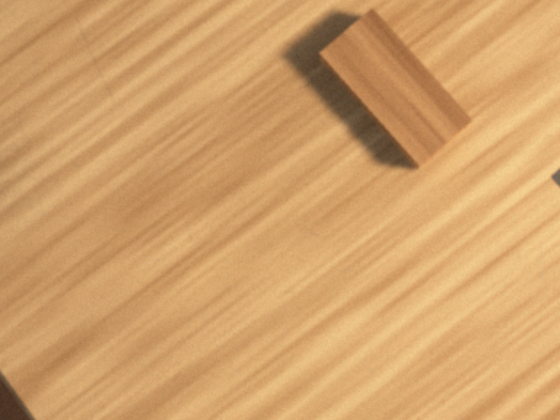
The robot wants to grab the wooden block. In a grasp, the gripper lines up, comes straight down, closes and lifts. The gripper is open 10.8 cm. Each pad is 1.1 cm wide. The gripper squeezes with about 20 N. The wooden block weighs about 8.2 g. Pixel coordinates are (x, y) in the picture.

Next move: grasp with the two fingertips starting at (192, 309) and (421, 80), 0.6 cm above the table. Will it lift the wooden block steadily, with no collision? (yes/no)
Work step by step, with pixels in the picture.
Way in: a finger hits the wooden block at (432, 86).
Answer: no
